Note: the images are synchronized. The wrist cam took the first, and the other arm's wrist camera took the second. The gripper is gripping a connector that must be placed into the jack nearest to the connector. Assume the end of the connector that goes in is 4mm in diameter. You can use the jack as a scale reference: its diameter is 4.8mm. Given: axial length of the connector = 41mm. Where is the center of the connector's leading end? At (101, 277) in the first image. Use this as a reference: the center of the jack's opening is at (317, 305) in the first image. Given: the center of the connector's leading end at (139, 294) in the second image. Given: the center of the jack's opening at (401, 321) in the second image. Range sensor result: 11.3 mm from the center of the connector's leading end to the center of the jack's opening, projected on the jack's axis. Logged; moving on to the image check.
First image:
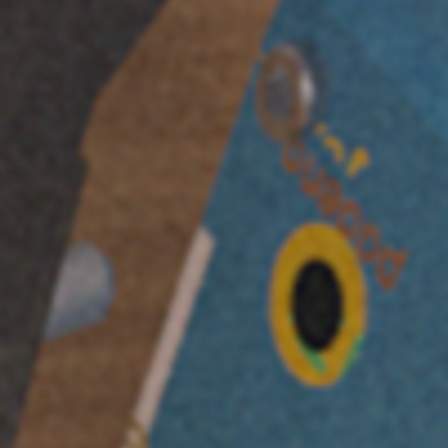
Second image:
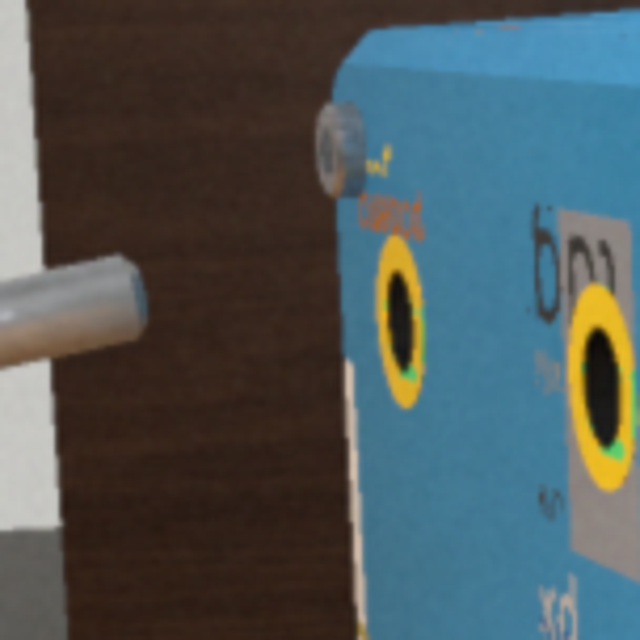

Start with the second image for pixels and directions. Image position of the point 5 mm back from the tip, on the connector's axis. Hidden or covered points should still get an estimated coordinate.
(35, 317)
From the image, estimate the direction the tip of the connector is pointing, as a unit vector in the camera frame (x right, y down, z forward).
[0.97, -0.22, 0.12]
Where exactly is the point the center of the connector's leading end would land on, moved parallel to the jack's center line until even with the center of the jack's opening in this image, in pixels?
(375, 274)
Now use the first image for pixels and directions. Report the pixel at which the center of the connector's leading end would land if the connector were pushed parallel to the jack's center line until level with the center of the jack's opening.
(288, 224)
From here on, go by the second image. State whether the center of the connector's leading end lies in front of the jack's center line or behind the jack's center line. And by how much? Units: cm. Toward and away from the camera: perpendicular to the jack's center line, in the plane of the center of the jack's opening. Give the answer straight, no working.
behind, 0.4 cm
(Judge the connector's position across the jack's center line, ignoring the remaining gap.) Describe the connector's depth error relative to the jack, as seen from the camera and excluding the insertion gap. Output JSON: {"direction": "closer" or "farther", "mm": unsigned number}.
{"direction": "farther", "mm": 4}
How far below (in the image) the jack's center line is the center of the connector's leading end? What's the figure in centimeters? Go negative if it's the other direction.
-0.2
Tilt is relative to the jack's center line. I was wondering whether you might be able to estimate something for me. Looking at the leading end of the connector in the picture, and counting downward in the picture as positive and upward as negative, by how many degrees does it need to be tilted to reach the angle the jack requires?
+7.5°
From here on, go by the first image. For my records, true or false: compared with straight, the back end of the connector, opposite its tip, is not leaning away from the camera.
False
